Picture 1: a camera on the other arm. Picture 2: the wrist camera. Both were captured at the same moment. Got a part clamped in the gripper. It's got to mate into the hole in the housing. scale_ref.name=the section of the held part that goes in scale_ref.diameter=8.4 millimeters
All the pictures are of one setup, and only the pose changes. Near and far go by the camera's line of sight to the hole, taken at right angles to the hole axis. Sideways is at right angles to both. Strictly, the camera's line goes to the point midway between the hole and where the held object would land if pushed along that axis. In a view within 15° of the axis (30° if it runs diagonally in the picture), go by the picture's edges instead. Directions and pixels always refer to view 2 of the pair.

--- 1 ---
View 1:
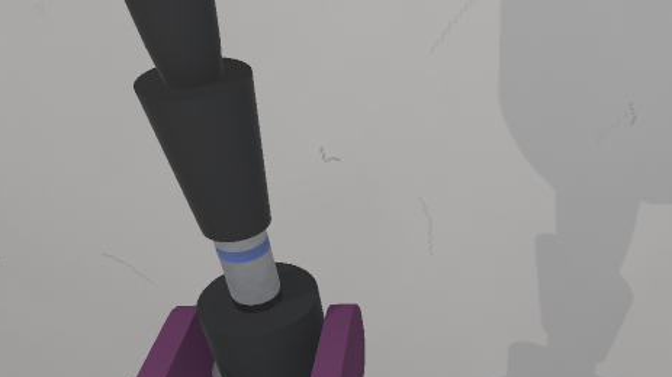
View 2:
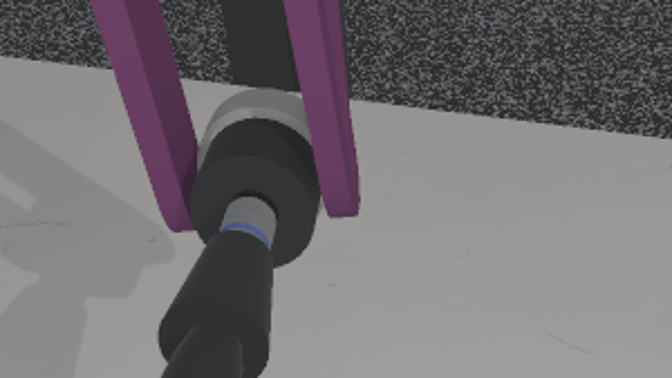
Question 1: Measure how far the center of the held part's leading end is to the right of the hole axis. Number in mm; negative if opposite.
0.0

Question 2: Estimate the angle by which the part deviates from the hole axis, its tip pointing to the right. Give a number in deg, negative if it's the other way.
0

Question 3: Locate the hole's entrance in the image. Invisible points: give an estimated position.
(252, 215)

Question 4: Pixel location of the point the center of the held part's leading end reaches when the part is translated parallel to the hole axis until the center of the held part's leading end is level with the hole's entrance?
(252, 215)

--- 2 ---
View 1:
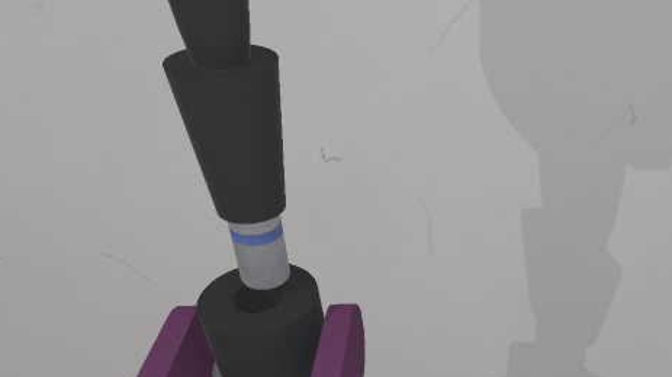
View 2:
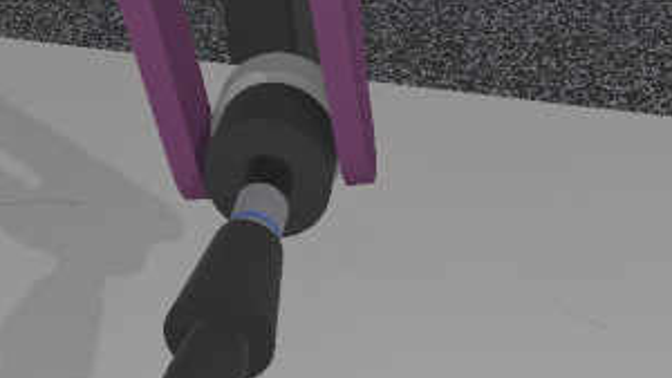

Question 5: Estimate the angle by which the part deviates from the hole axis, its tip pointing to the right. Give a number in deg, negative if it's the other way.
+1

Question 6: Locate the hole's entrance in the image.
(267, 181)

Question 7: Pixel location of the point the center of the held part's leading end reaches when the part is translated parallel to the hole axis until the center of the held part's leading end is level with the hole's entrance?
(264, 199)
